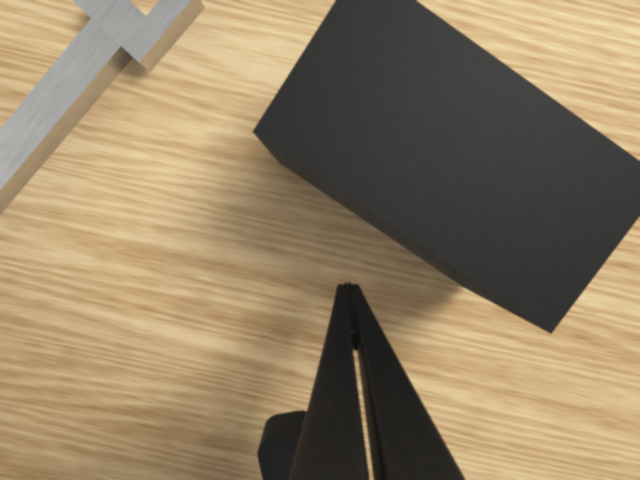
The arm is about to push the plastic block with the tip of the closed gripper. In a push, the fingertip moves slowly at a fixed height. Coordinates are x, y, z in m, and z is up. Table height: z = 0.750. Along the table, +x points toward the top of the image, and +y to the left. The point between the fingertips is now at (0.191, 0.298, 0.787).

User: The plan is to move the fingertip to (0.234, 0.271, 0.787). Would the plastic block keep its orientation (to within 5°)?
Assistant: Yes.

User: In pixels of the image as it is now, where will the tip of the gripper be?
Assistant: (420, 180)

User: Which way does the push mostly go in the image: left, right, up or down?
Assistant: up

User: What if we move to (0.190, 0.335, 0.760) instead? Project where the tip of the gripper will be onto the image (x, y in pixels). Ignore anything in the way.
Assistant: (267, 277)
